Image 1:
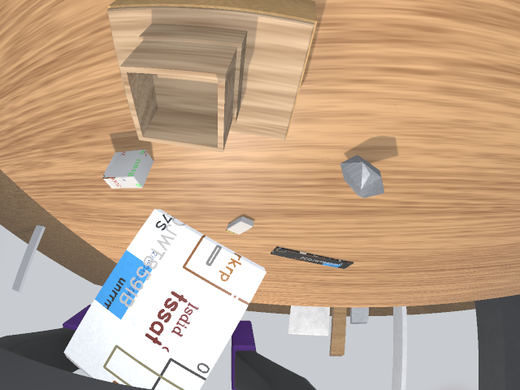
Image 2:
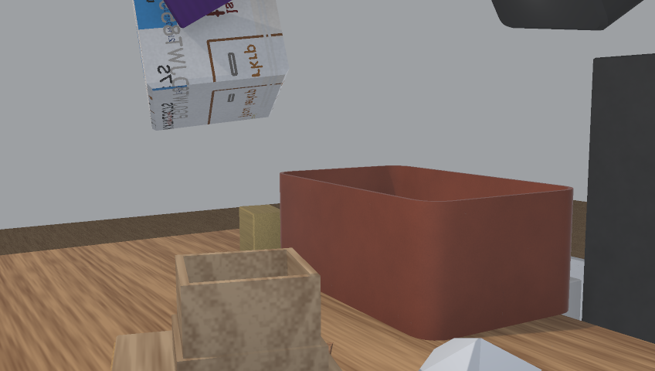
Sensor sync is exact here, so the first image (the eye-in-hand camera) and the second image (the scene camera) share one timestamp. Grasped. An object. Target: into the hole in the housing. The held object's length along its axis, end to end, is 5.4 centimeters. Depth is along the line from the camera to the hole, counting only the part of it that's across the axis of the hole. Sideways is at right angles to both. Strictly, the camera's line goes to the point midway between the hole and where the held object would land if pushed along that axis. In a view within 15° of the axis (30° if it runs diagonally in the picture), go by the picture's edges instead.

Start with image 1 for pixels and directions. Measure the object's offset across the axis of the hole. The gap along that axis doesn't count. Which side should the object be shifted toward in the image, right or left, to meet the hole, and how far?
Left, 31.4 mm

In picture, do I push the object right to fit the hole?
No

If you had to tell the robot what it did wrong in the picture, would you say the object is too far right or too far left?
I'd say it's too far right.

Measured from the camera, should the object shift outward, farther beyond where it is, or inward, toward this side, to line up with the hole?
Inward

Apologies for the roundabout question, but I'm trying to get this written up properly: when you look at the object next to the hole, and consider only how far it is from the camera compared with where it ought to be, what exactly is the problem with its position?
It's too far from the camera

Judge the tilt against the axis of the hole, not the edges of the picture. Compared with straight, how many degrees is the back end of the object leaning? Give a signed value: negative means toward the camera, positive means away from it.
+12°

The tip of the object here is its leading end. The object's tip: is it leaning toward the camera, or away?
toward

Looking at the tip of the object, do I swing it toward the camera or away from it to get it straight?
Away

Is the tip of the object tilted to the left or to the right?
The tip is tilted to the right.

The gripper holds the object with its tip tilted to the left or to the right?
The tip is tilted to the right.
